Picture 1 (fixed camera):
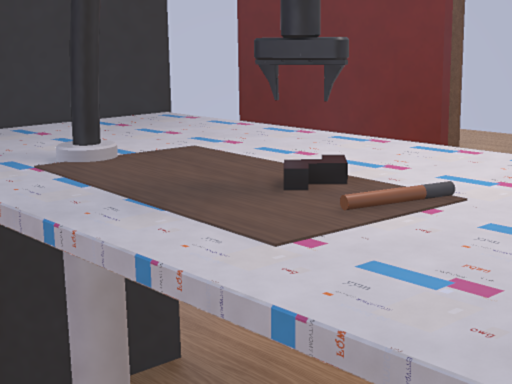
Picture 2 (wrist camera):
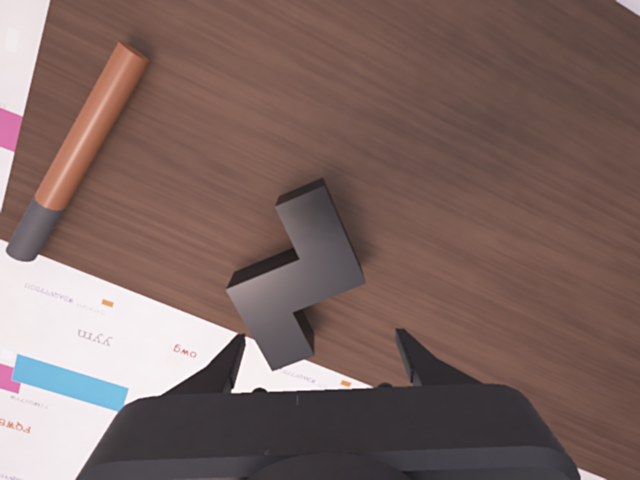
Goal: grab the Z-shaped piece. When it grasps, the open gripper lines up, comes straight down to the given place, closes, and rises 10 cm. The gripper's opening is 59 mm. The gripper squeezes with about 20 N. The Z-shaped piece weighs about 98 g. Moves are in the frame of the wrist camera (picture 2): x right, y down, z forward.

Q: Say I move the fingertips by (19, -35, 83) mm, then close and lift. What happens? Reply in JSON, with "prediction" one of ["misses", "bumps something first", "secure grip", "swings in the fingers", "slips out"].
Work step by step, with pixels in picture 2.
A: Open fingertips: (302, 246) and (399, 242)
Their height above the table: 10 mm
Way in: a finger hits the Z-shaped piece at (300, 259).
Answer: {"prediction": "bumps something first"}

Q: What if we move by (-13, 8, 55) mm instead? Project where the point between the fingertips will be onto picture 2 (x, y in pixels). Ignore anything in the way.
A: (296, 327)

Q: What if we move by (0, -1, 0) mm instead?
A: (320, 334)

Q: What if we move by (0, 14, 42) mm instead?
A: (320, 344)

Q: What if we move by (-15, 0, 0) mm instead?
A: (282, 336)
